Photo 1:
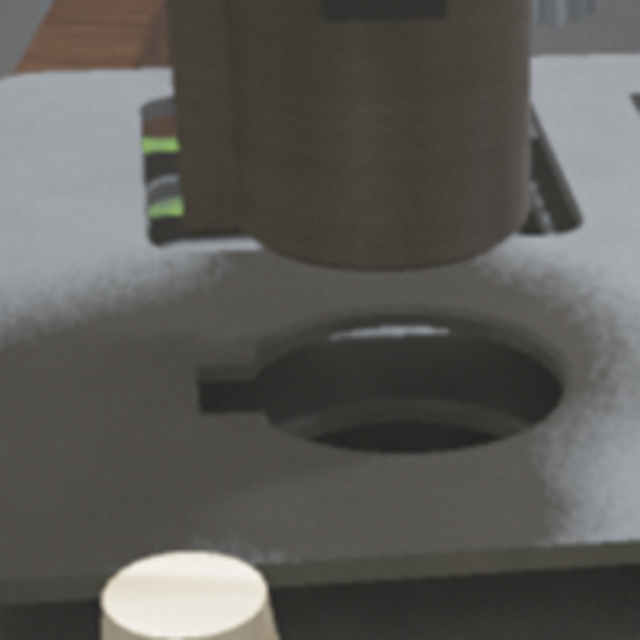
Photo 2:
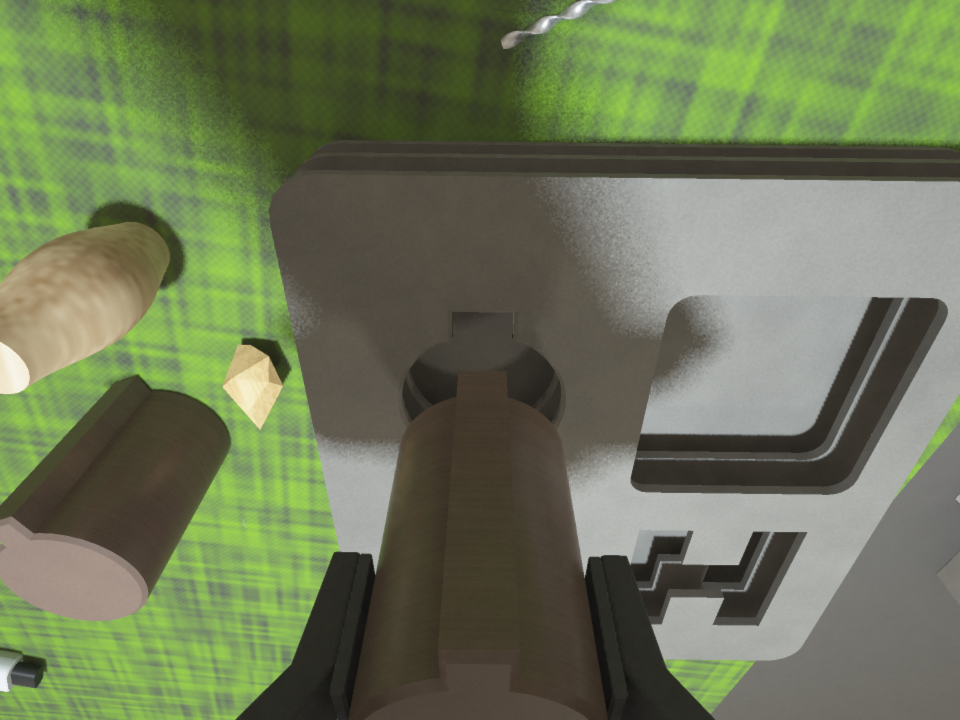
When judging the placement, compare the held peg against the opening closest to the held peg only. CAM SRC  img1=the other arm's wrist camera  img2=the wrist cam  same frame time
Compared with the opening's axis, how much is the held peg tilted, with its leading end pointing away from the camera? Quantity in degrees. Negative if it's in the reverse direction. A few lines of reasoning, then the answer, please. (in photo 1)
If it were straight, the held peg would be seen about 68° from end-on
It's seen about 68° from end-on
Its rear end leans 68 - 68 = 0°
Answer: 0
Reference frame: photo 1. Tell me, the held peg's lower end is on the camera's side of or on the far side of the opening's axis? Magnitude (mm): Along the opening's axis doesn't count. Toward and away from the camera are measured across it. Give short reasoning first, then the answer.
Photo 1: leading end at [380, 215], opening at [405, 374]
Photo 2: leading end at [481, 455], opening at [481, 404]
Let g be the gap along the axis, d the offset away from photo 1's camera, and s the offset to the right in photo 1
s ≈ -2.9 mm
In photo 1 it looks 21.3 mm out along the axis: 0.9 g + 0.44 d = 21.3
In photo 2 it looks 0.1 mm across the axis (right is positive): 1.0 d - 0.1 s = 0.1
Solving: g = 23.8 mm, d = -0.2 mm
Answer: 0.2 mm to the camera's side
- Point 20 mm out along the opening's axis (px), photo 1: [402, 240]
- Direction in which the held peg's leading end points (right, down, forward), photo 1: [-0.02, 0.79, 0.61]
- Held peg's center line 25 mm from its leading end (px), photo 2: [480, 540]
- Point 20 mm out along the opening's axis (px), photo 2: [481, 453]
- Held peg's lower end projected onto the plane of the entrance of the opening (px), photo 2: [482, 395]
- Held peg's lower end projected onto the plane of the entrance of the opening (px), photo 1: [384, 375]
